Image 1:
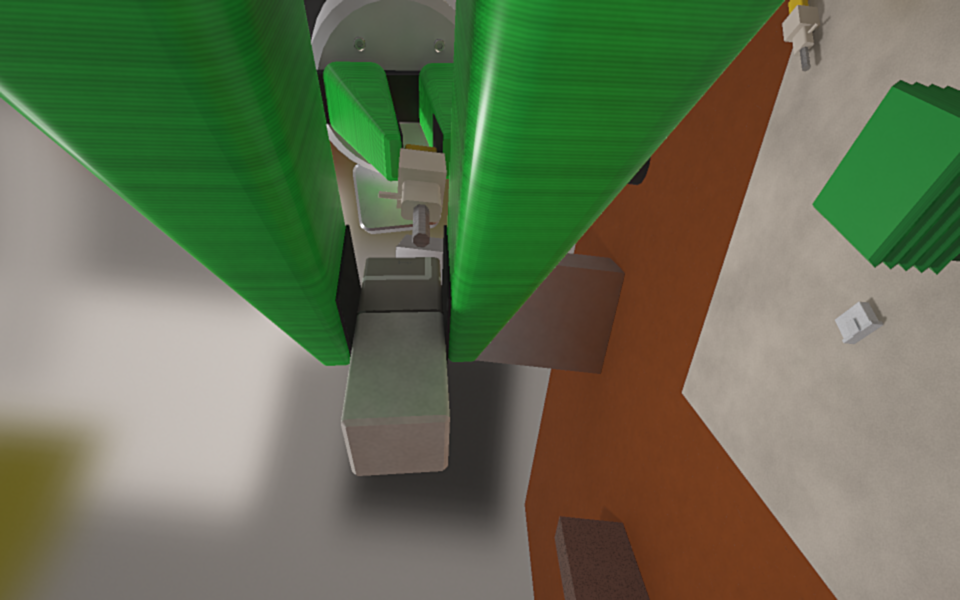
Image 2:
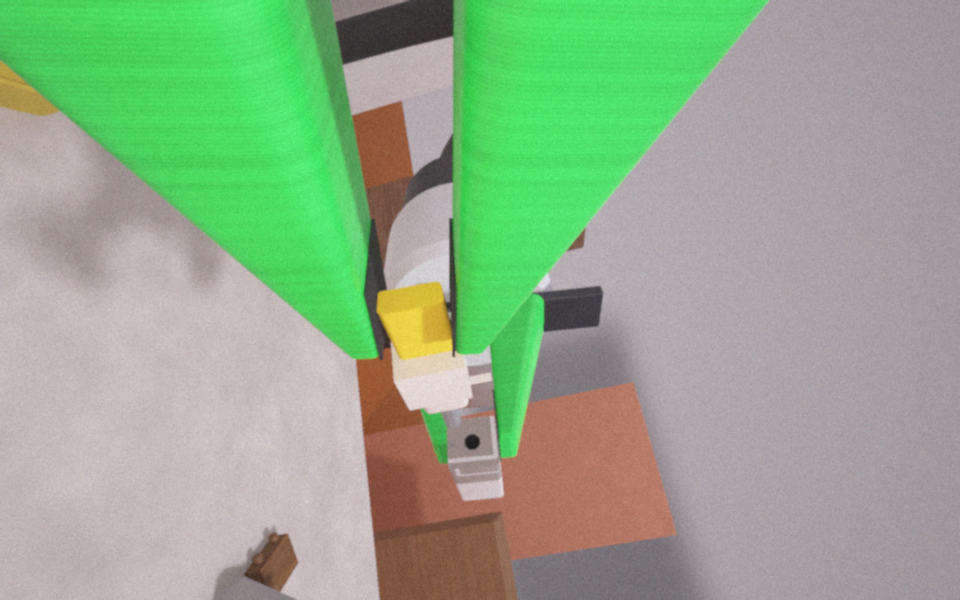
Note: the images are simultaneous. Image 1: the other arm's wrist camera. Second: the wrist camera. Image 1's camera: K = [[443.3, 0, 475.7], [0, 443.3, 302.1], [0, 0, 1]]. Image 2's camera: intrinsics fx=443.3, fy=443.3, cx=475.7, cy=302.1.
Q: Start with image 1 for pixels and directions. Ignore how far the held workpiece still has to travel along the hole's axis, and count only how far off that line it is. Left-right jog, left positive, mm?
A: 4.0 mm
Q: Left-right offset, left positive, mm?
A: -4.0 mm
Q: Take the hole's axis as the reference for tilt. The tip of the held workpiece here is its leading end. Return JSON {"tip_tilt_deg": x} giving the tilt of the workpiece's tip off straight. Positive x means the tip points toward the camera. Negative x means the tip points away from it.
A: {"tip_tilt_deg": 2}
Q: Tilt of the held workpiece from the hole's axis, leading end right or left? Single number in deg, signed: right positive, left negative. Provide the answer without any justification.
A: 0
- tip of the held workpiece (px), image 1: (421, 240)
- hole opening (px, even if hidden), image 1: (404, 286)
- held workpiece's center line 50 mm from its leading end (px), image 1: (420, 165)
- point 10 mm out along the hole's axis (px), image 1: (405, 260)
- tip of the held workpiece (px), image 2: (453, 420)
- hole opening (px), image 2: (472, 441)
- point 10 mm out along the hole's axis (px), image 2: (469, 430)
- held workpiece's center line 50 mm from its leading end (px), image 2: (422, 333)
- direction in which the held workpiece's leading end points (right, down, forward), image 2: [0.08, 0.57, 0.82]
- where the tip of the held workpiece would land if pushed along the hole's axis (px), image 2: (460, 442)
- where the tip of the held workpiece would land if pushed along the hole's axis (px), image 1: (421, 285)
